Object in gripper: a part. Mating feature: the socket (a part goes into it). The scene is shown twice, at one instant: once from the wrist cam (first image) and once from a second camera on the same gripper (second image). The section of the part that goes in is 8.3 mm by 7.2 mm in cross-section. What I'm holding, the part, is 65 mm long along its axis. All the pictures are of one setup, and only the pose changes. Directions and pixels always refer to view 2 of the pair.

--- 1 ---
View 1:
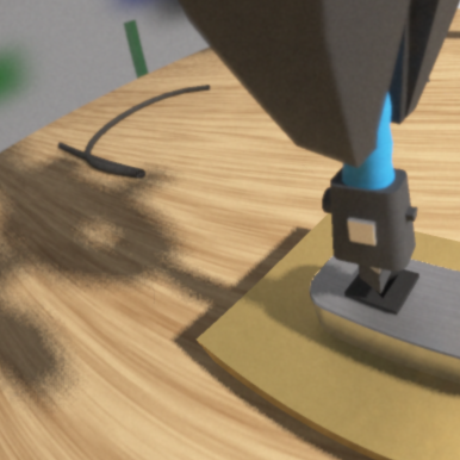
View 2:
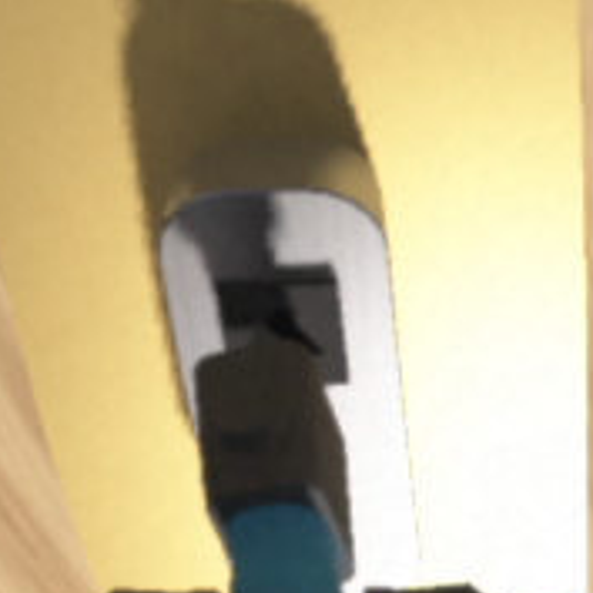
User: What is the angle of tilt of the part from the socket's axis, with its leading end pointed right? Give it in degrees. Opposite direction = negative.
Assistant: -4

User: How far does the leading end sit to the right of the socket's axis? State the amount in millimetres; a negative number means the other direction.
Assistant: -1.7

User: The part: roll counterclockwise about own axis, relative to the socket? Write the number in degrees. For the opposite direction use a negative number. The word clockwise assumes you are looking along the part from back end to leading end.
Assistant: 9
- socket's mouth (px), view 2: (283, 339)
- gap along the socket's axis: 2.7 mm

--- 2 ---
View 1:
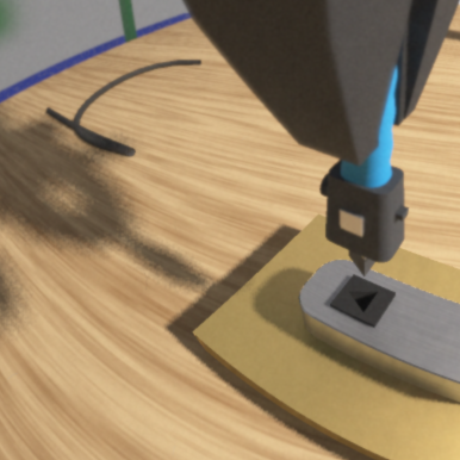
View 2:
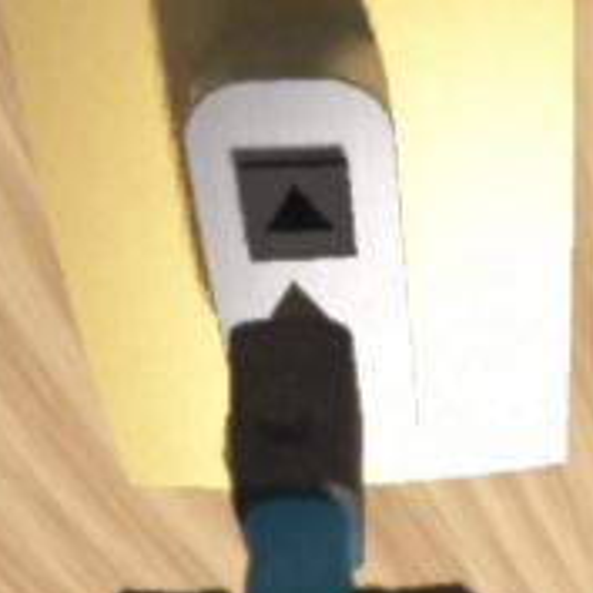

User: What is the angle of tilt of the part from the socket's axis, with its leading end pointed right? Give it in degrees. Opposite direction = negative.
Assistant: 0

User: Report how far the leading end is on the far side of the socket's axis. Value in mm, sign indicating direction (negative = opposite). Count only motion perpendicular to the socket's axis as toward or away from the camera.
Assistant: 0.0

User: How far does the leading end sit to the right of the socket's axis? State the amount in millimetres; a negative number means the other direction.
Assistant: 0.0

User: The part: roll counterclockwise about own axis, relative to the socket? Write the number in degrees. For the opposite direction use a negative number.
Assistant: 0
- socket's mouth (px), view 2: (297, 216)
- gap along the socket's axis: 17.7 mm
